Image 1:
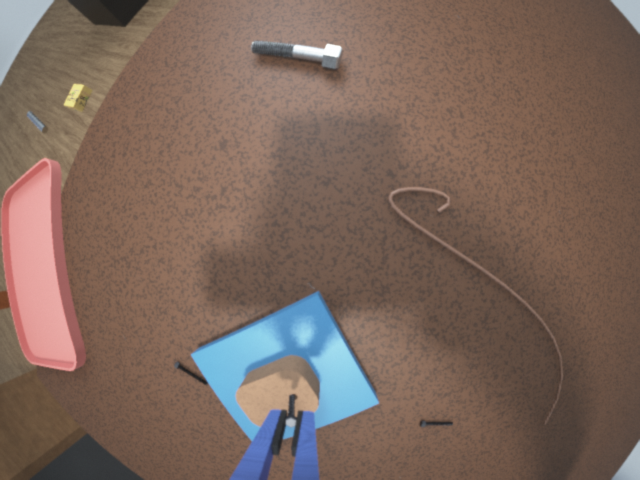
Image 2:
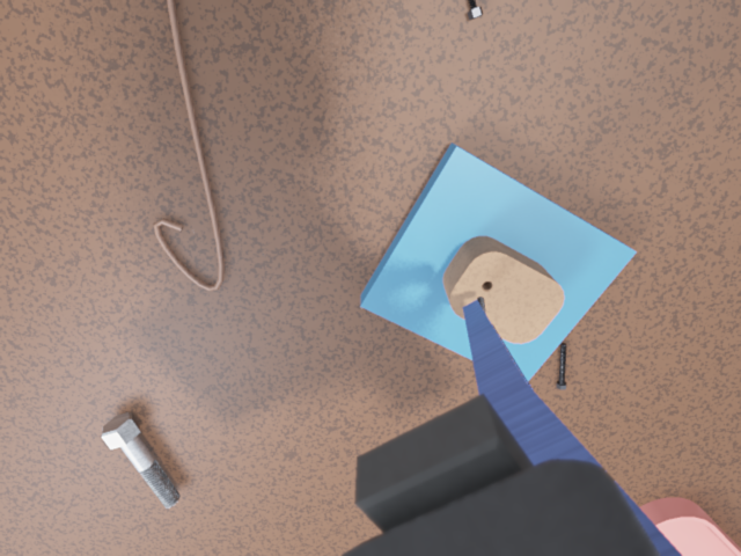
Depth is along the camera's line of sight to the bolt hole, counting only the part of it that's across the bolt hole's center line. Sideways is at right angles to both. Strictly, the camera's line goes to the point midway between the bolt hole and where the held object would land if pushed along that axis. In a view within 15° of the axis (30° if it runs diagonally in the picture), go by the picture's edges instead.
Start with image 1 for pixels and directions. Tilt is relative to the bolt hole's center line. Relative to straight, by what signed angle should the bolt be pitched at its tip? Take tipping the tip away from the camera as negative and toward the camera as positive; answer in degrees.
+9°
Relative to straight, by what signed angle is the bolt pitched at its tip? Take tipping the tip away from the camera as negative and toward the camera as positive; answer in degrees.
-9°
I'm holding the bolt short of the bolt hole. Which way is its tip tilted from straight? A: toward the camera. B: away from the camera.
B
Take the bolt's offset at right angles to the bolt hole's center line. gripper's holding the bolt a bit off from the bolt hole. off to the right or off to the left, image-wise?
to the left
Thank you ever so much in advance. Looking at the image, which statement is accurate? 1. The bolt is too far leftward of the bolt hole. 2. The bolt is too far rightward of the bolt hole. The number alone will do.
1
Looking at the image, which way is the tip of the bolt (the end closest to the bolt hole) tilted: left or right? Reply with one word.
left
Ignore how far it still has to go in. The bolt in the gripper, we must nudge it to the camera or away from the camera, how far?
Away from the camera, 4.8 mm.
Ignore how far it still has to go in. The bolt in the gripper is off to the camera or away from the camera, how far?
To the camera, 4.8 mm.
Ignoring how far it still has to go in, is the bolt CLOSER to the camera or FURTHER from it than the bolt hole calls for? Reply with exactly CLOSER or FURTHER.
CLOSER
